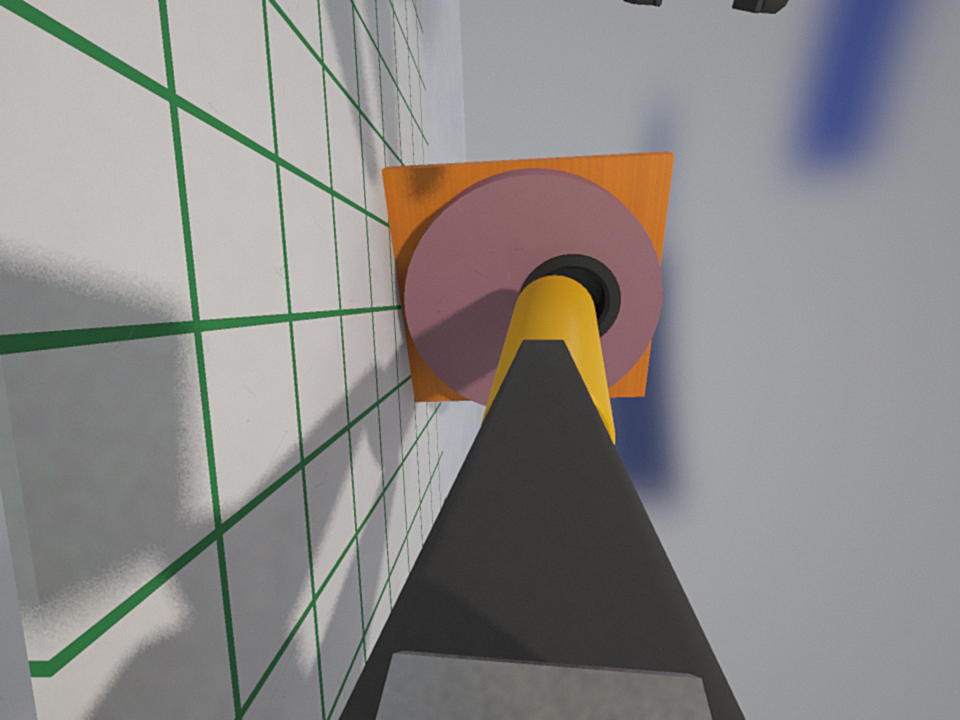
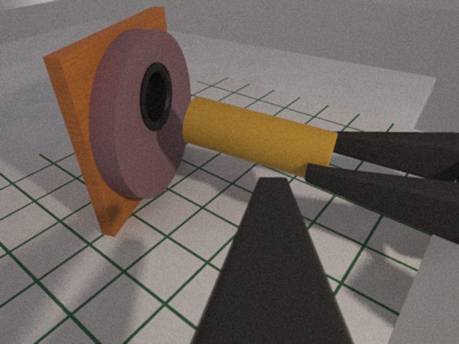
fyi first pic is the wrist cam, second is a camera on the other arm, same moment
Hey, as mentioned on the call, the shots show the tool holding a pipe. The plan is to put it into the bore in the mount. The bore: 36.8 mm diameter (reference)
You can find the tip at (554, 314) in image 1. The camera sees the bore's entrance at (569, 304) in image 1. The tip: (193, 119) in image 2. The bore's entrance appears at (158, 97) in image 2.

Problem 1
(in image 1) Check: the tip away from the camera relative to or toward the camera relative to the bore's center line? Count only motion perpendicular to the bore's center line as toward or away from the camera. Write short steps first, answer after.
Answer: Image 1: tip at (554, 314), bore at (569, 304)
Image 2: tip at (193, 119), bore at (158, 97)
Let g be the gap along the axis, d the offset away from image 1's camera, and s the offset to the right in image 1
s ≈ -8.2 mm
In image 1 it looks 2.4 mm out along the axis: 0.41 g + 0.91 d + 0.03 s = 2.4
In image 2 it looks 26.6 mm out along the axis: 0.9 g + 0.33 d - 0.29 s = 26.6
Solving: g = 31.0 mm, d = -11.0 mm
So: Toward

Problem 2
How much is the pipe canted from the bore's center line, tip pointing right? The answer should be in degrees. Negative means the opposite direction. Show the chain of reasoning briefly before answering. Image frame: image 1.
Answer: Tip at (554, 314)
20 mm back along its center line: (553, 330)
If it were straight, that would be at (558, 334)
The difference has a component of 4.2 px left
At about 2.46 px/mm, that's 4.2 / 2.46 = 1.7 mm
Its tail end leans asin(1.7 / 20) = 5° that way, so its tip points right
So: +5

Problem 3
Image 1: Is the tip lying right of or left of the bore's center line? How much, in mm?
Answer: 8.2 mm left

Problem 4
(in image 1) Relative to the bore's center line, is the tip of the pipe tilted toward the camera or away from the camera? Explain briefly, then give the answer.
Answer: If it were straight, the pipe would be seen about 25° from end-on
It's seen about 19° from end-on
Its tail end leans 25 - 19 = 6° toward the camera, so its tip points away from the camera
So: Away
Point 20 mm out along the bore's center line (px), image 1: (574, 321)
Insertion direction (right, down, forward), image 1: [0.04, -0.49, 0.87]
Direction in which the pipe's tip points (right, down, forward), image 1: [0.15, -0.41, 0.90]
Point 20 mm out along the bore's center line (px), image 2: (182, 100)
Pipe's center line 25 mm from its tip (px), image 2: (224, 128)
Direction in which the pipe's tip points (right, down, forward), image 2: [-0.93, -0.29, 0.23]
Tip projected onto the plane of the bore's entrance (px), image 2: (155, 115)
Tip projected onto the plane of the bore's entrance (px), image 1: (548, 289)
